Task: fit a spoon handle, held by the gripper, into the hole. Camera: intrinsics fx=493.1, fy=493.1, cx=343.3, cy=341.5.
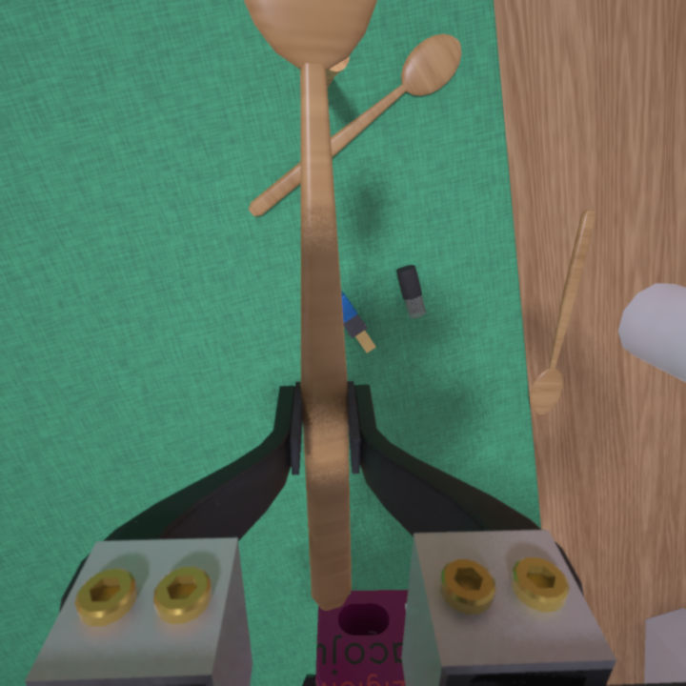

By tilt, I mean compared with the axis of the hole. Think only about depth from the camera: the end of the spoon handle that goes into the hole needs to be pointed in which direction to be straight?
Away from the camera

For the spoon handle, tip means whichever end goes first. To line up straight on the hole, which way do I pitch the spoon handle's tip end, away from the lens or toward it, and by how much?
Away from the lens, 7.4°

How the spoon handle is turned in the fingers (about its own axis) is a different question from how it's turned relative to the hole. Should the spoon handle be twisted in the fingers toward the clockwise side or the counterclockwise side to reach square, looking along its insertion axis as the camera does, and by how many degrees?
the clockwise side, 17.9 degrees

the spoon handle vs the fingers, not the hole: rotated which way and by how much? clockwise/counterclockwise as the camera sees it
counterclockwise, 17.9°

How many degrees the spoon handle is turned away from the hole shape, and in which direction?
19.6° counterclockwise

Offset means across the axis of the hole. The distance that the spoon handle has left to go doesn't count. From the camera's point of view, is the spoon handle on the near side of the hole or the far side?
The near side.

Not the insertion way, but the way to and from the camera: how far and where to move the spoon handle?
3 mm farther from the camera

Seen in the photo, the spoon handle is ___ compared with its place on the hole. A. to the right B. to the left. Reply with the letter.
B

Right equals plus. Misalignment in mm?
-8 mm

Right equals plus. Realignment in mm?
8 mm
